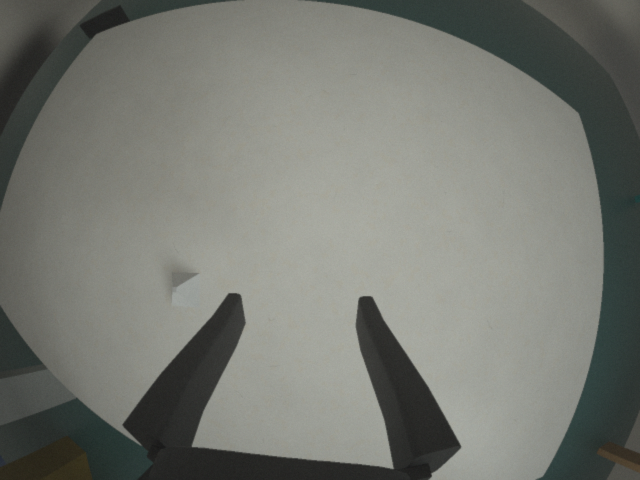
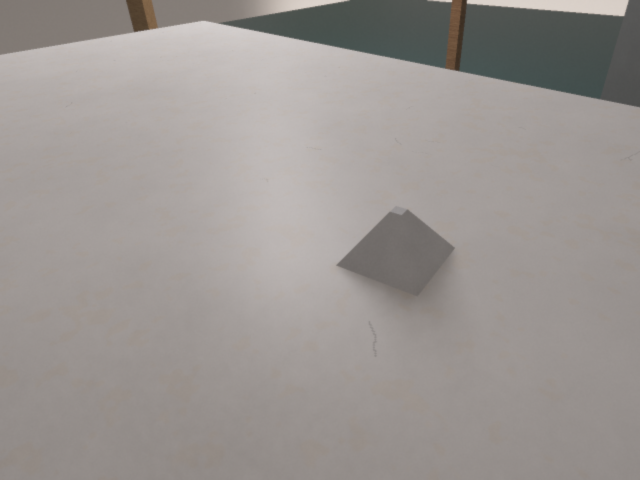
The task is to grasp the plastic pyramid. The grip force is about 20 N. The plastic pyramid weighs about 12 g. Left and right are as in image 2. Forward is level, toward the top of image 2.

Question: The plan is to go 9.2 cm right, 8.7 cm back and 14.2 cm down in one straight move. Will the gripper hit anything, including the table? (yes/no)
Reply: yes
